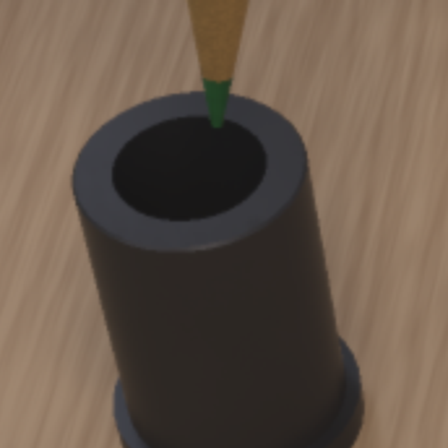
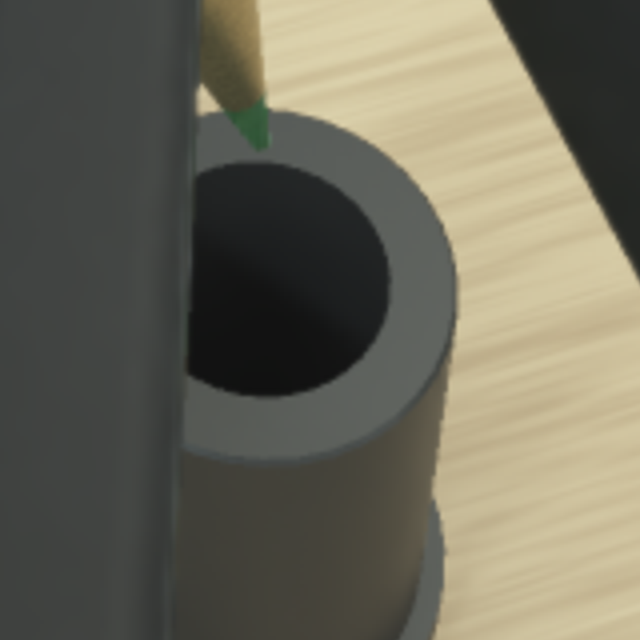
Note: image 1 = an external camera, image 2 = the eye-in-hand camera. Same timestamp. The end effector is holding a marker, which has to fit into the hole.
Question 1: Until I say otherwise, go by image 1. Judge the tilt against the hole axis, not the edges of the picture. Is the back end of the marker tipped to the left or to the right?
right

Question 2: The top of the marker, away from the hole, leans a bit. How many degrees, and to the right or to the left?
10° to the right

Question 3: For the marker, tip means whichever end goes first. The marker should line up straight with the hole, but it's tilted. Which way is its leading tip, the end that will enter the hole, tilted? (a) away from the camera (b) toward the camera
b

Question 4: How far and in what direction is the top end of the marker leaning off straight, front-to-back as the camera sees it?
11° away from the camera

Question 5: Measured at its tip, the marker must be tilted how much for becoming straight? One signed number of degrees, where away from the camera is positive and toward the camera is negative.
+11°

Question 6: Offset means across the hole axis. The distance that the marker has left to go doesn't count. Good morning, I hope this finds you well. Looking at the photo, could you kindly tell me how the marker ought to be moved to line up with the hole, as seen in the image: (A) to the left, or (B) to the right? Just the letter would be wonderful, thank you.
A

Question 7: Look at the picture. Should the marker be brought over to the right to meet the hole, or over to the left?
left

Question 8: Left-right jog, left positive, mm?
4.5 mm

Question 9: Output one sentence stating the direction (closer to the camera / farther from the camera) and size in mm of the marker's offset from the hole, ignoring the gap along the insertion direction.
The marker is 3.4 mm closer to the camera.

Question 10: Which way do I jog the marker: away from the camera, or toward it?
away

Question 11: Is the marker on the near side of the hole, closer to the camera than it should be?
Yes
